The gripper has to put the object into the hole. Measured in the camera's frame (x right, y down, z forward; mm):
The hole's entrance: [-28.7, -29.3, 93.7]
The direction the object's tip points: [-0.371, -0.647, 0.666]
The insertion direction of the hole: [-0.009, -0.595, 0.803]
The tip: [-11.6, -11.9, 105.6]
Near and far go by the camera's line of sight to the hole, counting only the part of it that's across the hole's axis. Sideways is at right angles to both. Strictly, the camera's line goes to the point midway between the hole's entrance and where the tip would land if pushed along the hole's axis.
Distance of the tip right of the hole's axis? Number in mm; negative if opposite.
24
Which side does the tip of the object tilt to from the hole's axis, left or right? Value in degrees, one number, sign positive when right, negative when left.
-22
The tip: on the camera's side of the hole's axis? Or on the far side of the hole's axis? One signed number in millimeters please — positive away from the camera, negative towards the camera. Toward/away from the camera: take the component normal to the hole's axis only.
12
